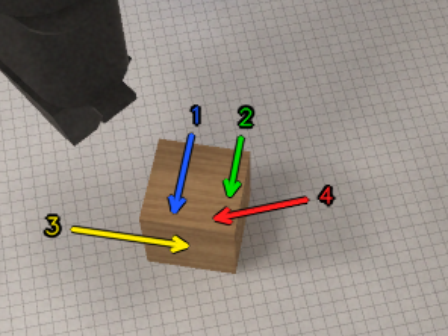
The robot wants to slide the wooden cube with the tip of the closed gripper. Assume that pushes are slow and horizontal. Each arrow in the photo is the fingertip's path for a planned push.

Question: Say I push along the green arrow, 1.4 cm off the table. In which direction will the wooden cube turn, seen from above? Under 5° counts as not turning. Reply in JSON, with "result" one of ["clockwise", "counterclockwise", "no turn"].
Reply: {"result": "clockwise"}
